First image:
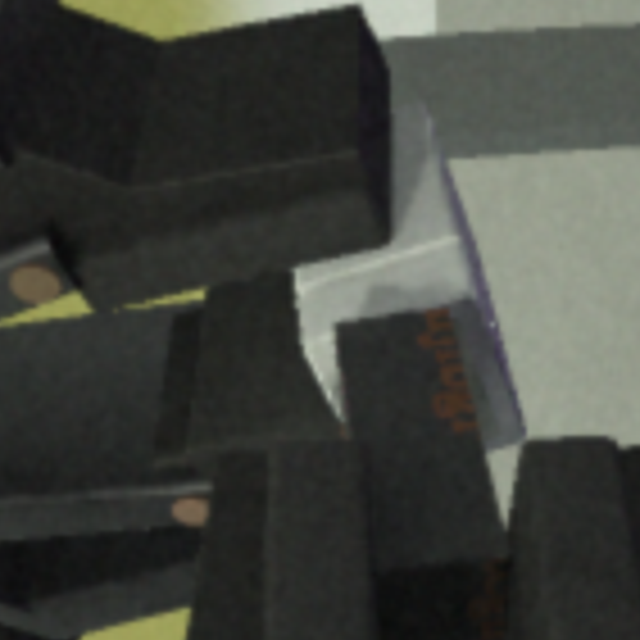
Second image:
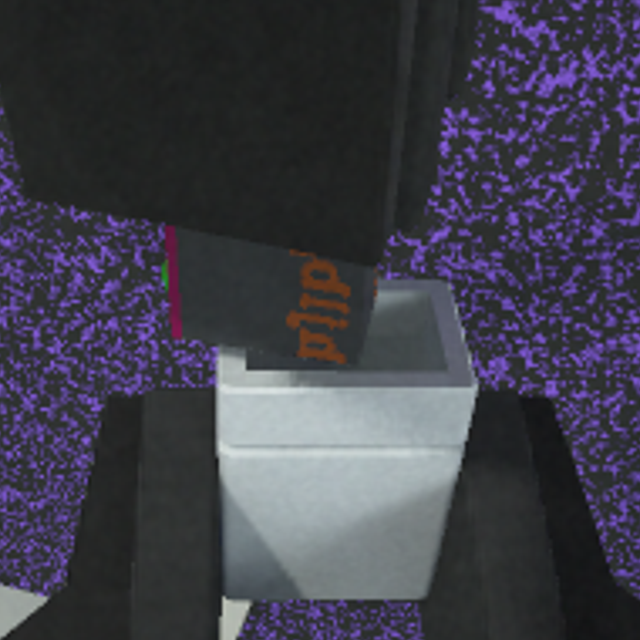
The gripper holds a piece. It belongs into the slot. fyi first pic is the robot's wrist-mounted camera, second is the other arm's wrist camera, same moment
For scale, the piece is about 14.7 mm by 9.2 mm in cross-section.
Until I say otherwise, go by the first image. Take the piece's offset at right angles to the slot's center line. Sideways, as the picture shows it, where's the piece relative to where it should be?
Too far left
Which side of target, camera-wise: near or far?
Near.
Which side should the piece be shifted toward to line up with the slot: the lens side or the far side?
the far side
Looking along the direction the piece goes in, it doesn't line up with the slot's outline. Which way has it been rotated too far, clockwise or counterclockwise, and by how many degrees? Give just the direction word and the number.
clockwise 15
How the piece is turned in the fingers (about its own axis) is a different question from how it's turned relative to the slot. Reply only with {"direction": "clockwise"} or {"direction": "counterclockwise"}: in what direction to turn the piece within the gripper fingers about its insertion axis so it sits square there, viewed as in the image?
{"direction": "clockwise"}
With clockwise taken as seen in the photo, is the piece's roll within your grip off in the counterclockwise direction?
Yes
